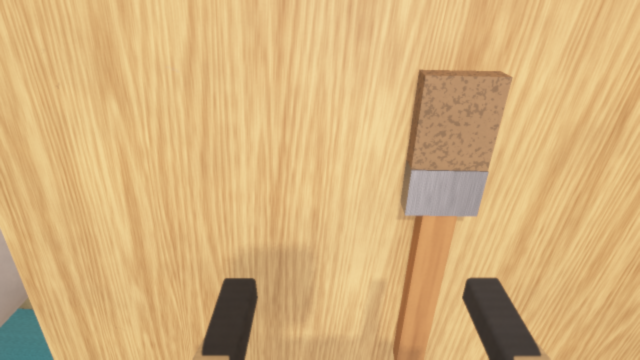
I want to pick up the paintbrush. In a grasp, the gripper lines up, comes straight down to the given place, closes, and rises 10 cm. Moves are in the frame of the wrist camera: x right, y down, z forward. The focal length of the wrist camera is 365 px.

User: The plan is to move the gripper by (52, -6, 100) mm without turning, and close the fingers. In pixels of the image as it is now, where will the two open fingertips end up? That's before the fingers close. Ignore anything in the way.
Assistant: (382, 224) and (487, 224)

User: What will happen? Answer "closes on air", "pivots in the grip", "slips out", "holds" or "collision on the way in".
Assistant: holds

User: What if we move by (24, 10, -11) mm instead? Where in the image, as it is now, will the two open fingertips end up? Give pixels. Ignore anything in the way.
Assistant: (343, 342) and (575, 342)

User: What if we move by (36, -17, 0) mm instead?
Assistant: (383, 227) and (590, 226)

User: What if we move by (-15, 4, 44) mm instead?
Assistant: (240, 264) and (383, 264)

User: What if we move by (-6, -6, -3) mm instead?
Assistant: (232, 270) and (444, 269)

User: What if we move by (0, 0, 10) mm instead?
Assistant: (262, 278) and (451, 278)

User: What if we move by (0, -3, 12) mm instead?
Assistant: (263, 267) and (447, 266)
